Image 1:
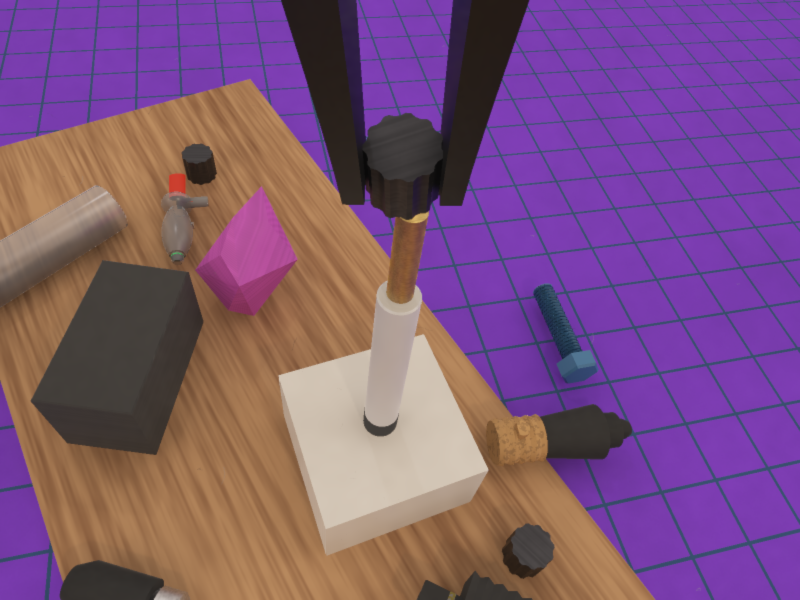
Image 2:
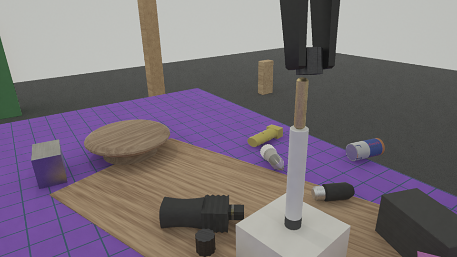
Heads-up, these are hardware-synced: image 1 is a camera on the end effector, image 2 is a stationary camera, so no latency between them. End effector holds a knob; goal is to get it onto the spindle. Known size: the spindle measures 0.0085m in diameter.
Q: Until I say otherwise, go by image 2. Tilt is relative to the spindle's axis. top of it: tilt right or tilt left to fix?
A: right

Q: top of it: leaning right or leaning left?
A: left

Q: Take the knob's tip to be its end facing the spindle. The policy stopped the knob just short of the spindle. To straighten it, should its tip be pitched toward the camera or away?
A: Its tip should be pitched away from the camera.

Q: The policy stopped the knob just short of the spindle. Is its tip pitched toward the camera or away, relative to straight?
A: Its tip is pitched toward the camera.

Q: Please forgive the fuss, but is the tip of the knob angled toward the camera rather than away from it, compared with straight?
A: Yes

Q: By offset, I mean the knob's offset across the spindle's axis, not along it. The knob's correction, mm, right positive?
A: -4.4 mm

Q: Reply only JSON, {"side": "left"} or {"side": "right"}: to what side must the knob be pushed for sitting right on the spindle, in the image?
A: {"side": "left"}

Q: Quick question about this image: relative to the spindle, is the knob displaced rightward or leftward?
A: It's displaced rightward.

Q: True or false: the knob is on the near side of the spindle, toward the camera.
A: True
